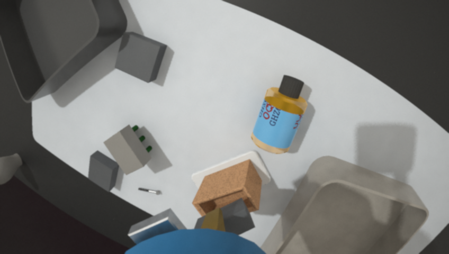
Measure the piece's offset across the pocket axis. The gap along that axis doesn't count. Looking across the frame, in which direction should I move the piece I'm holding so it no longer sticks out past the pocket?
To the left.

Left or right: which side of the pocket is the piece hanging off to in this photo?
right

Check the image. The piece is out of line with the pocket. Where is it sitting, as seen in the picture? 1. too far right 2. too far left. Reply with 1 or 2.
1

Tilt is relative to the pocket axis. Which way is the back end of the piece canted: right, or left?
It's canted right.

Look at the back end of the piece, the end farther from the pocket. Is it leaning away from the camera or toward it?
Toward it
